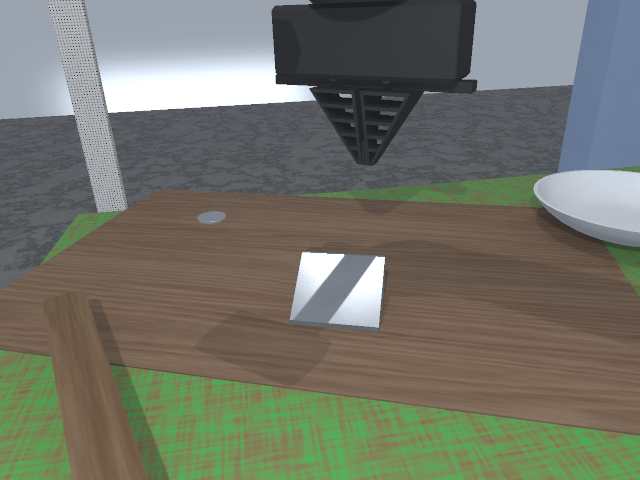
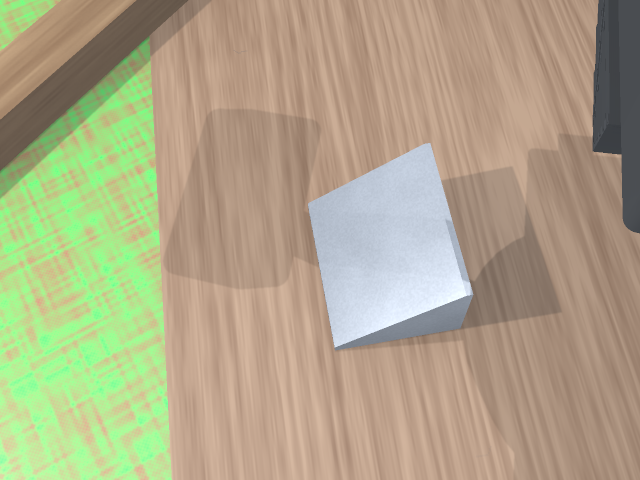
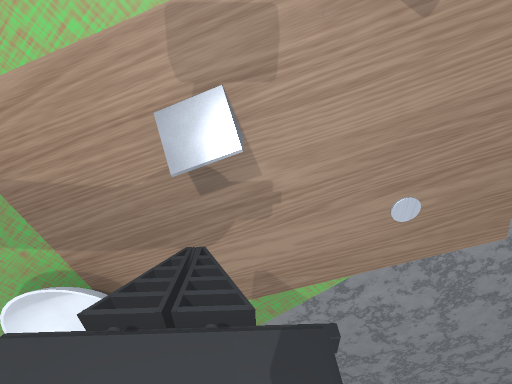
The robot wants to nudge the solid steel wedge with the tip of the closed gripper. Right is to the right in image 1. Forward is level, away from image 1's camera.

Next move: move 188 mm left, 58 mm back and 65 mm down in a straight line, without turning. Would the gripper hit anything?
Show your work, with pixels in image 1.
Path of the gripper's tip: [366, 163] to [58, 306]
Height above the table: 79 mm to 15 mm
After 192 mm, a finger hits the hammer at [76, 297].
Answer: Yes.
